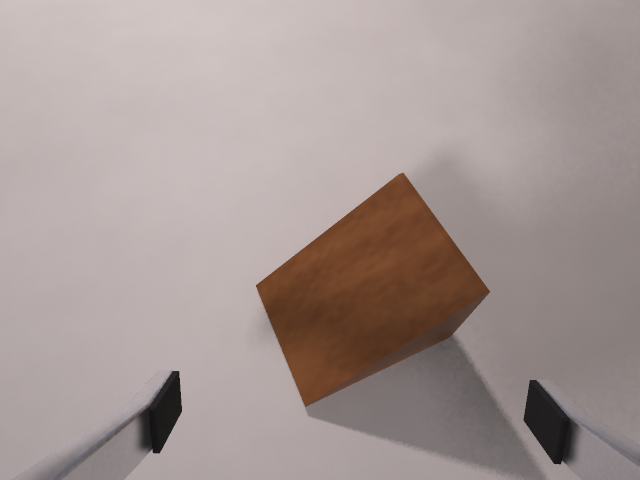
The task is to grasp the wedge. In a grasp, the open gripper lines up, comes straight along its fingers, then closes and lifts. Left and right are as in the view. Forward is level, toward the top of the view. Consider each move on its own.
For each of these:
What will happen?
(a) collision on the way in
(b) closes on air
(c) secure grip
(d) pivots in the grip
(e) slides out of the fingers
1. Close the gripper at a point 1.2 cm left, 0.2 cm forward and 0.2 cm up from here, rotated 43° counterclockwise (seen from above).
a
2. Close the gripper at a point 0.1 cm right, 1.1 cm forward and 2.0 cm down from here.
e
